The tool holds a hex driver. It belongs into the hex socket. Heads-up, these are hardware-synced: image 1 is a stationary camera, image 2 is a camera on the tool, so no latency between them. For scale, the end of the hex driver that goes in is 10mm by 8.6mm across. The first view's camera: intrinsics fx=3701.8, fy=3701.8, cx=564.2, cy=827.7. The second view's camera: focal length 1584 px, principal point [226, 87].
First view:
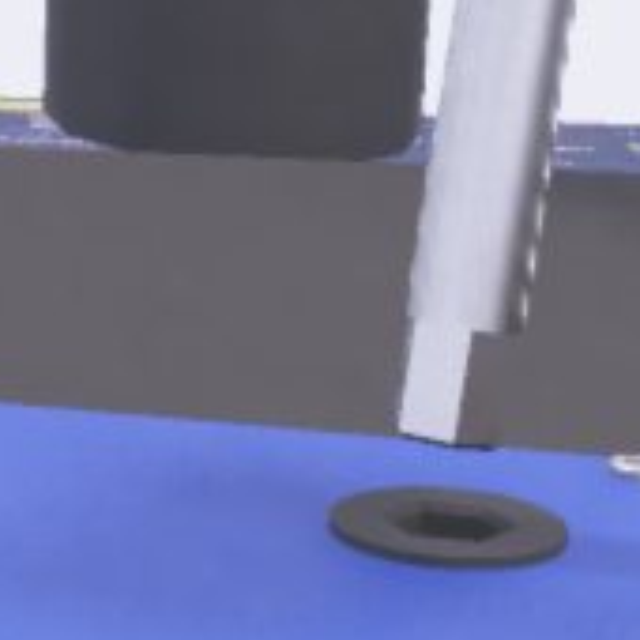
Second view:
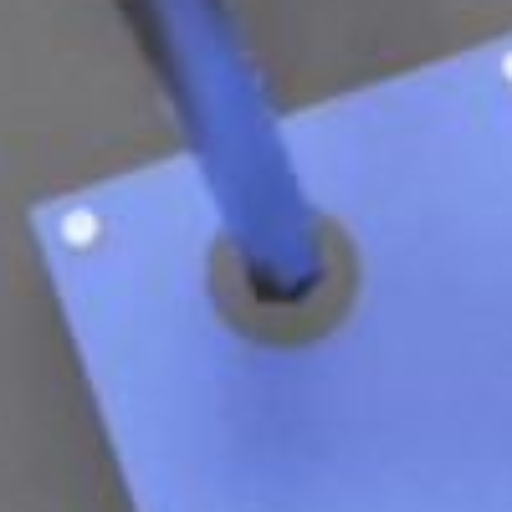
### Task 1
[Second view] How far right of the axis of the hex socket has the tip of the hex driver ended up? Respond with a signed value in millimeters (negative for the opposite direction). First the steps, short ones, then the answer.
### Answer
Leading end at [283, 255], hex socket at [282, 269]
Gap along the axis ≈ 6.8 mm
Pushed straight in, it lands at [283, 275]
Its miss has a component of 1.7 px right
Scale that way ≈ 7.69 px/mm
Offset = 1.7 / 7.69 = 0.2 mm
Answer: +0.2

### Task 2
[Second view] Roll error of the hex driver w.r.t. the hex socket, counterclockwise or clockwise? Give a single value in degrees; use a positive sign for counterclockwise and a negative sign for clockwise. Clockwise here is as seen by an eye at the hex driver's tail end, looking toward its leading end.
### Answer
-20

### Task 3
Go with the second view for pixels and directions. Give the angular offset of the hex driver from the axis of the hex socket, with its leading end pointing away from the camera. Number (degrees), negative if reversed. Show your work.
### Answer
If it were straight, the hex driver would be seen about 23° from end-on
It's seen about 25° from end-on
Its tail end leans 25 - 23 = 2° farther from the camera, so its leading end points closer to the camera
Answer: -2

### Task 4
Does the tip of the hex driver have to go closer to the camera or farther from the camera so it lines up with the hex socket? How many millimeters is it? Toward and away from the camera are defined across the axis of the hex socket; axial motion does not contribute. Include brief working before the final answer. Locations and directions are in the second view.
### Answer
The second view: leading end at [283, 255], hex socket at [282, 269]
The first view: leading end at [444, 441], hex socket at [449, 520]
Let g be the gap along the axis, d the offset away from the second view's camera, and s the offset to the right in the second view
s ≈ 0.2 mm
In the second view it looks 1.7 mm out along the axis: 0.37 g + 0.93 d = 1.7
In the first view it looks 6.6 mm out along the axis: 0.96 g - 0.12 d - 0.26 s = 6.6
Solving: g = 6.8 mm, d = -0.9 mm
Answer: farther, 0.9 mm

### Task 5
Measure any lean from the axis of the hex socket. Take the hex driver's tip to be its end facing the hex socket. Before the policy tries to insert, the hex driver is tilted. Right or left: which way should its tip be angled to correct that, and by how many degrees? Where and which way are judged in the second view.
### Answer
Left, 10 degrees

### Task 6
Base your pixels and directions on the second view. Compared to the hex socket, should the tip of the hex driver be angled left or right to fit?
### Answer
Left.

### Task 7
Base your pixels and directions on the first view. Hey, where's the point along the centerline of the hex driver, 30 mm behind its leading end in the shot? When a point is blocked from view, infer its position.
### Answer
[503, 82]

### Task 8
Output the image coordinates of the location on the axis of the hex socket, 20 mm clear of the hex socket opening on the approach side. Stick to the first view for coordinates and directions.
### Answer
[466, 289]

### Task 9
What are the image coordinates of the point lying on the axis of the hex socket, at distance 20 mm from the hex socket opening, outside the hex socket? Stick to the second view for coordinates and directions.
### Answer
[282, 206]

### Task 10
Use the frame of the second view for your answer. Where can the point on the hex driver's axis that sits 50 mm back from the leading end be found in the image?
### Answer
[197, 56]

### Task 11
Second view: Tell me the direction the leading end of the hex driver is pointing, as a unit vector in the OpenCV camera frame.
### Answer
[0.20, 0.49, 0.85]

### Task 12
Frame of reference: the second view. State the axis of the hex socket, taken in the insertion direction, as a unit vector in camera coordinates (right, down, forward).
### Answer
[0.03, 0.48, 0.88]

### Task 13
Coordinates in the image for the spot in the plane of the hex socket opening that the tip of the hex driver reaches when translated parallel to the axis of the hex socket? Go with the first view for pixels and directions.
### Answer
[438, 519]
